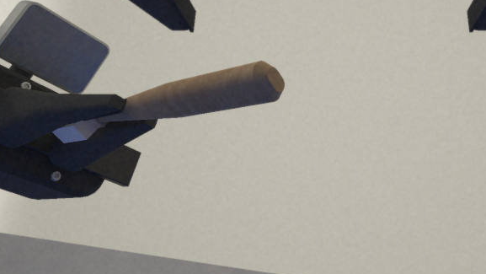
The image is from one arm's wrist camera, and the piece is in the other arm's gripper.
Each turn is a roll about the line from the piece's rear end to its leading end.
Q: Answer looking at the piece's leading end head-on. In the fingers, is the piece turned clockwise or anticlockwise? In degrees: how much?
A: 21° clockwise
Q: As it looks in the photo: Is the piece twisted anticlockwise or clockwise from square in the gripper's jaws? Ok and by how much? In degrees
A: 21° clockwise
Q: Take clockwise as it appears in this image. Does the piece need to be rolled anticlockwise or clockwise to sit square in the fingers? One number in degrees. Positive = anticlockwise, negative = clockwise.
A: 21
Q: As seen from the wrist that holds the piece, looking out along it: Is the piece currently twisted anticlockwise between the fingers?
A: yes
